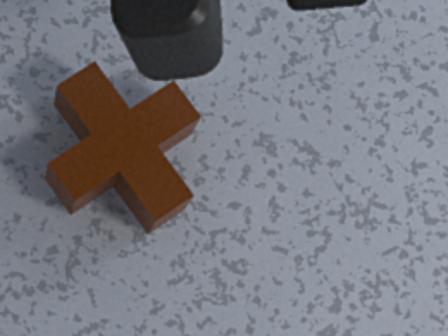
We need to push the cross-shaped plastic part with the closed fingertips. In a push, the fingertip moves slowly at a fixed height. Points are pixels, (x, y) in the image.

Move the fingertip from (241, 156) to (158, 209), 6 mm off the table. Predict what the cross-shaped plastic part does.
It slides, and turns clockwise by about 25° (seen from above).
